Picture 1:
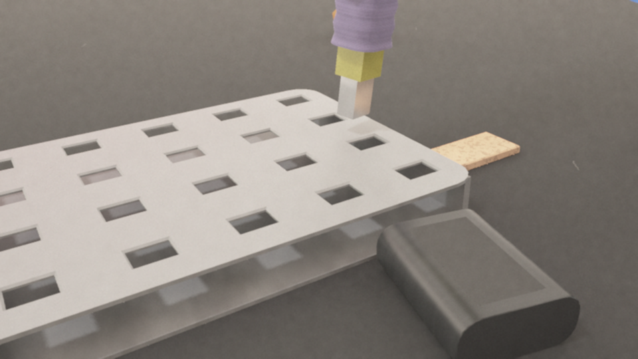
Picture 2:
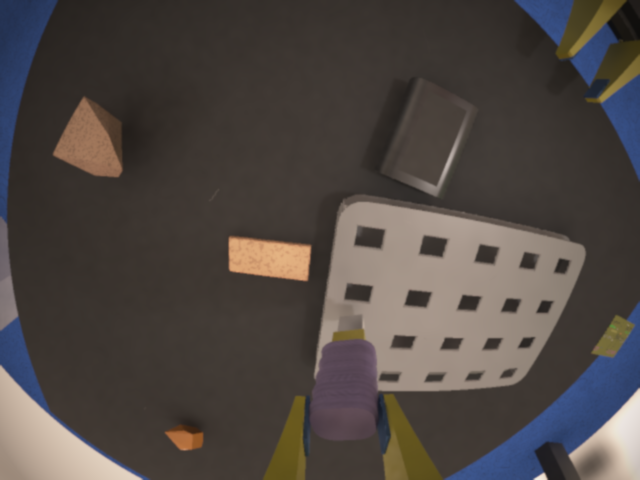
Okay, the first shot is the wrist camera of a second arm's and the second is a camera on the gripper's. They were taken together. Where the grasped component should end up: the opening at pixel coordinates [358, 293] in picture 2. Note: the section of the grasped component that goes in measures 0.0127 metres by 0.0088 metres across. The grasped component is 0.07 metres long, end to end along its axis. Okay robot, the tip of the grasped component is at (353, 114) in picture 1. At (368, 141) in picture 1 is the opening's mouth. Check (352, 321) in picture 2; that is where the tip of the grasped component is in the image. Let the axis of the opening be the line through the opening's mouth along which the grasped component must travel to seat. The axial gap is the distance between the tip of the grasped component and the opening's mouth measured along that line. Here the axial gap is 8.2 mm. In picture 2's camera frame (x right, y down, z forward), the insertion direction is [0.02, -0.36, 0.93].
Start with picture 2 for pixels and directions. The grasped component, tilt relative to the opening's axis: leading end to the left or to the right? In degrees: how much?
5° right
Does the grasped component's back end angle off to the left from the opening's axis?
Yes
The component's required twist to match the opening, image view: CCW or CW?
CW
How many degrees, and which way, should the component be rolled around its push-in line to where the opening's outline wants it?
19° clockwise.
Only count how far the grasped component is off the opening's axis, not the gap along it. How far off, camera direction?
12.8 mm too far from the camera.
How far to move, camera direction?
12.8 mm toward the camera.
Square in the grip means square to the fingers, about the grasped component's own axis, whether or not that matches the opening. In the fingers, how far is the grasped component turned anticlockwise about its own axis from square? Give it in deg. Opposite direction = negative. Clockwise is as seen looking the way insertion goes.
11
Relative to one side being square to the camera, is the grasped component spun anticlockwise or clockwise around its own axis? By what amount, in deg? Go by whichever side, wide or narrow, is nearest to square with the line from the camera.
12° anticlockwise
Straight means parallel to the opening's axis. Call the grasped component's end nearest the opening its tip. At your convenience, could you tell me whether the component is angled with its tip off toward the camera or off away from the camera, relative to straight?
Away
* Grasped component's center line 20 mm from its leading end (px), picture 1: (358, 70)
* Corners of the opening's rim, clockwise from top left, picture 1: (347, 141), (374, 134), (388, 142), (361, 149)
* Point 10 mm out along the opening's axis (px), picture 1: (368, 120)
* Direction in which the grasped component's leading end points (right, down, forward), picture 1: [-0.09, 0.89, 0.44]
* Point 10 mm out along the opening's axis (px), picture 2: (359, 303)
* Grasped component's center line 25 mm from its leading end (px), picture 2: (350, 350)
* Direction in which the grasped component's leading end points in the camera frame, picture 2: [0.12, -0.30, 0.95]
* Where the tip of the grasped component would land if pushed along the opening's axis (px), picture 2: (351, 313)
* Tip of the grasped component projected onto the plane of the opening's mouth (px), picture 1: (353, 131)
